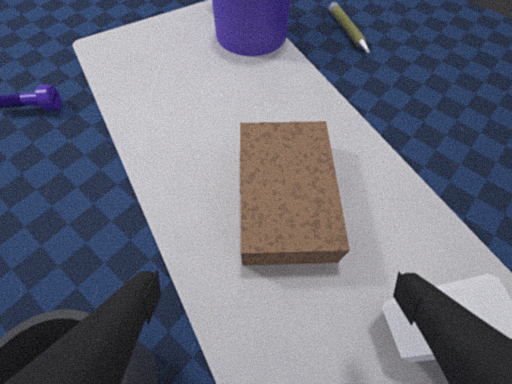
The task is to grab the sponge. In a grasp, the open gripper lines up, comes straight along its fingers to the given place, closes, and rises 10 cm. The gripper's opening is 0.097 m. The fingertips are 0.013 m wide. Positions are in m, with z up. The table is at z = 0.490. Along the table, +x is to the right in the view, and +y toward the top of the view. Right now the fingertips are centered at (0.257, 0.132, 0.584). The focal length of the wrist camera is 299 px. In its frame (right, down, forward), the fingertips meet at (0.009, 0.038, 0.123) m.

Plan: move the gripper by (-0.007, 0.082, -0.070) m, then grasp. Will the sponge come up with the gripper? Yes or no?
No
